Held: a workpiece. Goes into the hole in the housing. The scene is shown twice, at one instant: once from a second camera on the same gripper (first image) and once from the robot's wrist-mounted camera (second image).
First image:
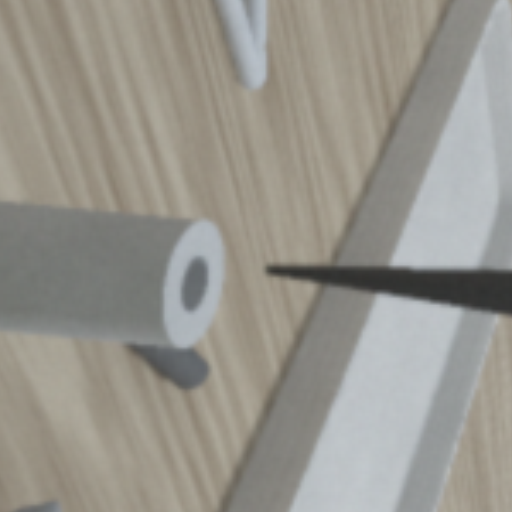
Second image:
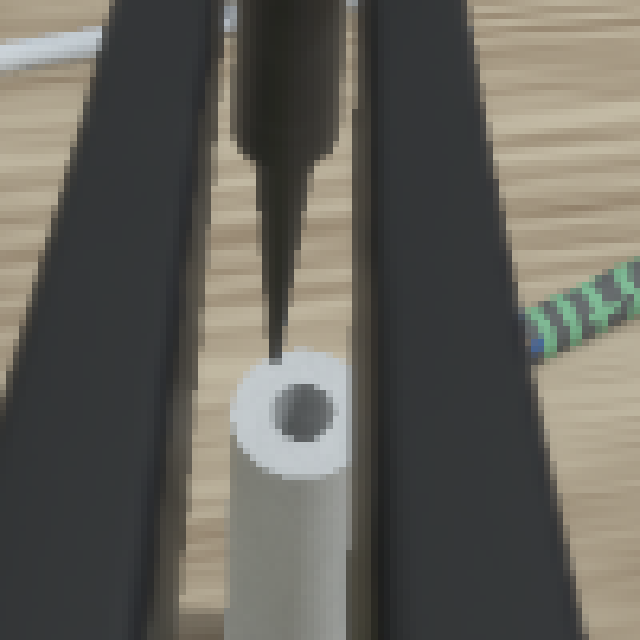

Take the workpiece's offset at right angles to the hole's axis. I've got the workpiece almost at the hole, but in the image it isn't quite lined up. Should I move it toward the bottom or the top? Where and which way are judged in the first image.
bottom

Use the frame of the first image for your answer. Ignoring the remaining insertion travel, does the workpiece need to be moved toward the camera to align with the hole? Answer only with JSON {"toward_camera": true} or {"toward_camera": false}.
{"toward_camera": false}

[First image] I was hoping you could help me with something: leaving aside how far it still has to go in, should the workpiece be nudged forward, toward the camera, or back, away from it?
back
